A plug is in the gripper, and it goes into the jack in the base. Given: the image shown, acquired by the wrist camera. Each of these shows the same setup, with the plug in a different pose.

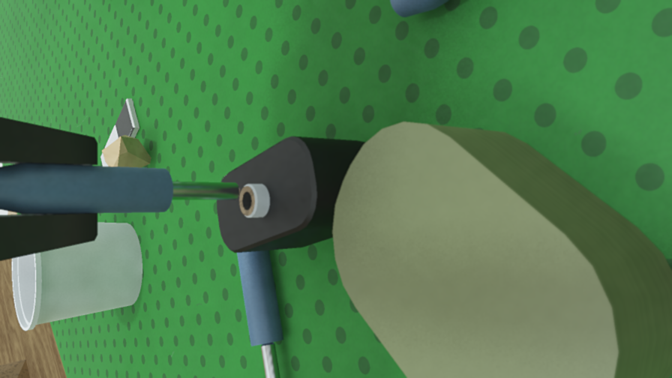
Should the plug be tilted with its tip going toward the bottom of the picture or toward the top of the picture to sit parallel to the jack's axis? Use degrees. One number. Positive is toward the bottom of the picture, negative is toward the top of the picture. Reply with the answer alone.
-1

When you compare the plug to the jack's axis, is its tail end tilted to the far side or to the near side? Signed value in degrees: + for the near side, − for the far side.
3

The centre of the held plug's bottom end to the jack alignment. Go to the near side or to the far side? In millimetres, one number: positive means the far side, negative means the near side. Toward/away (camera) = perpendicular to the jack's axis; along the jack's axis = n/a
-1.1
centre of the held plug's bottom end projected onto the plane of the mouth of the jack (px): (244, 191)

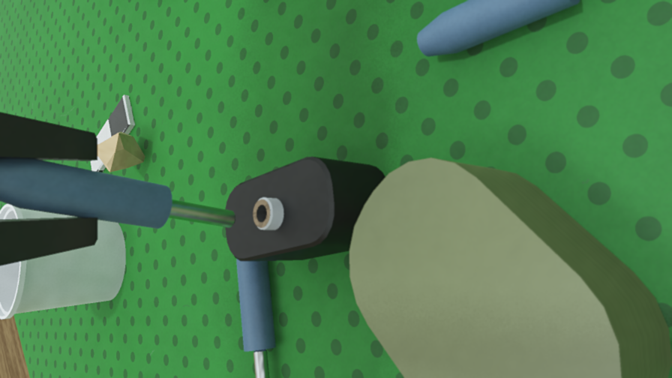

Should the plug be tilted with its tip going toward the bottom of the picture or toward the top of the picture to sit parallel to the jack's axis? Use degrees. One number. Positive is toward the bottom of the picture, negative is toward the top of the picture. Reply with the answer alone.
-7

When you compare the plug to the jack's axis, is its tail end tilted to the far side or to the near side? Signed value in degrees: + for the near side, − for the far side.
1

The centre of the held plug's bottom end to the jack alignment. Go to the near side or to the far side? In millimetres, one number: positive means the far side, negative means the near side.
0.3
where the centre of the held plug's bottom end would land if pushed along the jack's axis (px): (262, 220)

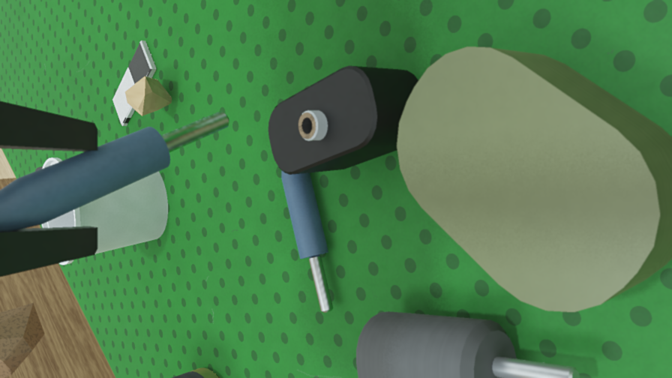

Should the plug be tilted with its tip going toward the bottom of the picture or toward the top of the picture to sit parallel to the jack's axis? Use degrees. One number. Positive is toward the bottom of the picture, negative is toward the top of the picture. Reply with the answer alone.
19

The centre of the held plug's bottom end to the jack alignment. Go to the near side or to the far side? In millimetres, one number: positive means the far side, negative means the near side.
1.8
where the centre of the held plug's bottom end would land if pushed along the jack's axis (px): (311, 117)

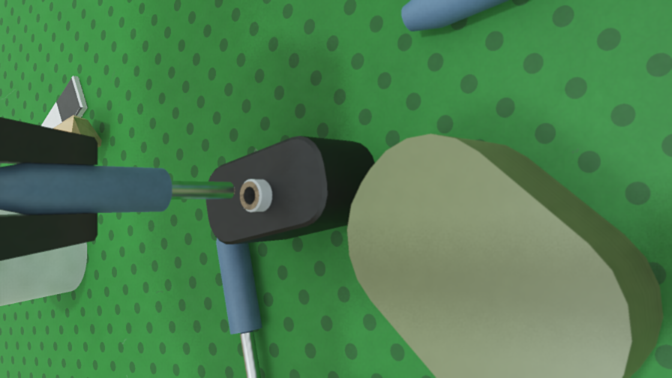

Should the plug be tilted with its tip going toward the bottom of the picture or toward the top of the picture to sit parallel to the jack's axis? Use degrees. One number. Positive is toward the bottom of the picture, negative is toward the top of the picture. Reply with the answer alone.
-1

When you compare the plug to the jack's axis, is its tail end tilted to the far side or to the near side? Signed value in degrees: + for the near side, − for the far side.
-4

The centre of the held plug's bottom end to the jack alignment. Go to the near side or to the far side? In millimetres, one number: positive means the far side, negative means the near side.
-0.9
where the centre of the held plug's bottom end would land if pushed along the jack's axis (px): (247, 190)

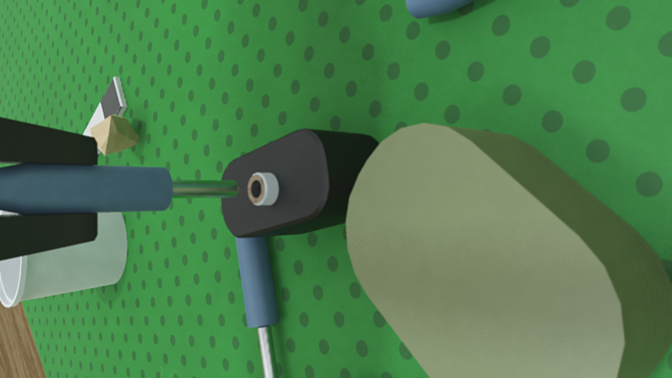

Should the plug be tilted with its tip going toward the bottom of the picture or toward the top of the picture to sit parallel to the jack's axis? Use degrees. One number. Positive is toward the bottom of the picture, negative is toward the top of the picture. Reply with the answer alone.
0

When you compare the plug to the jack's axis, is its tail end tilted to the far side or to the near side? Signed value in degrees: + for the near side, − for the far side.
0

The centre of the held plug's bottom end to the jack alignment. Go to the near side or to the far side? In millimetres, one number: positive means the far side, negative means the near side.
0.0
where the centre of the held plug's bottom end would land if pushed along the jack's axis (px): (256, 189)

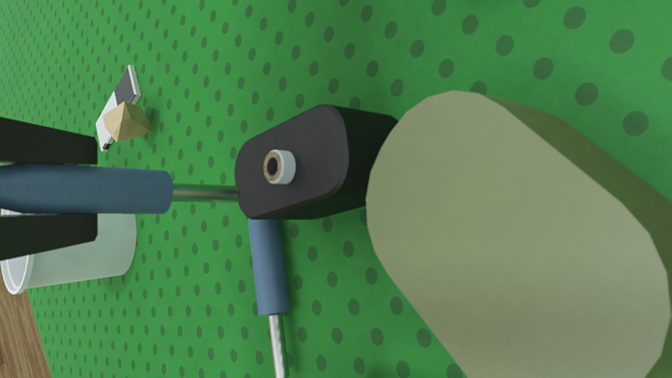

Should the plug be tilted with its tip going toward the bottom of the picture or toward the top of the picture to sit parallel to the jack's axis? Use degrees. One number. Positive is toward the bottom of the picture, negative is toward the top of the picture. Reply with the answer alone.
0

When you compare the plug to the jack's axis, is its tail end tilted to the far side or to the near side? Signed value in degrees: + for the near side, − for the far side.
0

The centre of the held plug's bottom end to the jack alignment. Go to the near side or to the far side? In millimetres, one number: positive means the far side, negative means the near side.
-5.4
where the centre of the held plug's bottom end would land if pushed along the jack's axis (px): (257, 194)
